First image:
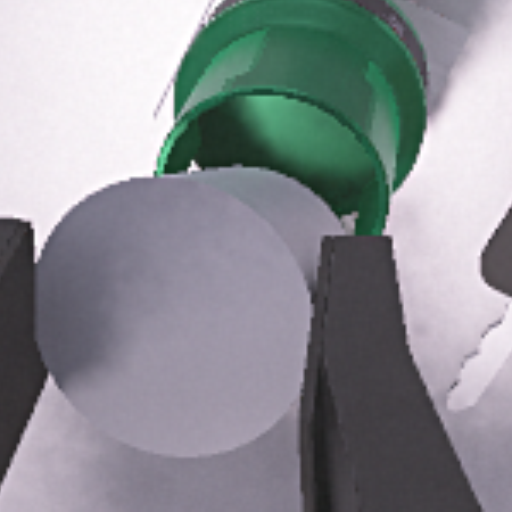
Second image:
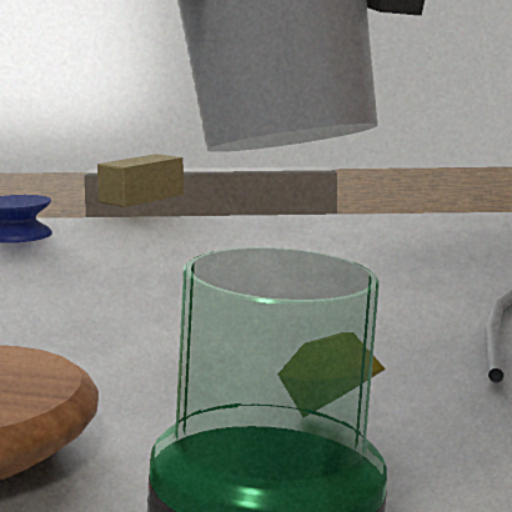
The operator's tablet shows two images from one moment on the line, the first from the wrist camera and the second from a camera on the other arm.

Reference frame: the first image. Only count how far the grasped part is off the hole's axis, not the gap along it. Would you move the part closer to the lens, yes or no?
Yes
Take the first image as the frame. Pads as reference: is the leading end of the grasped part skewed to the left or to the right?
Right
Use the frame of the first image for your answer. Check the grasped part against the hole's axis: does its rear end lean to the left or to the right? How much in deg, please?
12° left
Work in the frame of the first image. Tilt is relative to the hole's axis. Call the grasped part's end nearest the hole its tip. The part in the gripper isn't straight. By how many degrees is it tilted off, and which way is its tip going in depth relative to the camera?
13°, tip away from the camera
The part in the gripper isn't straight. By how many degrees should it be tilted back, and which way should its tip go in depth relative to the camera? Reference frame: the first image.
13°, tip toward the camera
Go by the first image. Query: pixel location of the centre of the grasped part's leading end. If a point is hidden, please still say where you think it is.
(245, 275)
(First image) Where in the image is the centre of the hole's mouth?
(269, 195)
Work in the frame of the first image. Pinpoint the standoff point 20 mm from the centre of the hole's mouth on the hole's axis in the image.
(249, 255)
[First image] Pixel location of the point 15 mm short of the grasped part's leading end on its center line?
(208, 296)
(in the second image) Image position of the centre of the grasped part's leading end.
(292, 138)
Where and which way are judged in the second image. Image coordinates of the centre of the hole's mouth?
(281, 271)
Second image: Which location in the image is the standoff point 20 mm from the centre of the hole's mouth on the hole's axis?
(288, 156)
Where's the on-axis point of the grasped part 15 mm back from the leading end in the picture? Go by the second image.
(279, 49)
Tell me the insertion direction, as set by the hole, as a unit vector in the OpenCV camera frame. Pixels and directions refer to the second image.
[-0.06, 0.98, 0.18]
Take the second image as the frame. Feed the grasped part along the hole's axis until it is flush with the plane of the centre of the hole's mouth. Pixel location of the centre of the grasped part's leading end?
(282, 274)
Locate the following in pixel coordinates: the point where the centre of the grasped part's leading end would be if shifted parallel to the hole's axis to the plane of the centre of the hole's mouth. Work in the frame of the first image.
(269, 204)
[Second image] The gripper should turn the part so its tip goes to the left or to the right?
So the tip goes to the left.
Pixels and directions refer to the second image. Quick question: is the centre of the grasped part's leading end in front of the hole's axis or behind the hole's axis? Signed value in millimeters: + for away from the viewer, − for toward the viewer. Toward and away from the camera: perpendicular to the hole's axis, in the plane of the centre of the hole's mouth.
-1.3
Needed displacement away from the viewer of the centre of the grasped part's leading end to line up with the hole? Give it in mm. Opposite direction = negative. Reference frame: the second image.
1.3
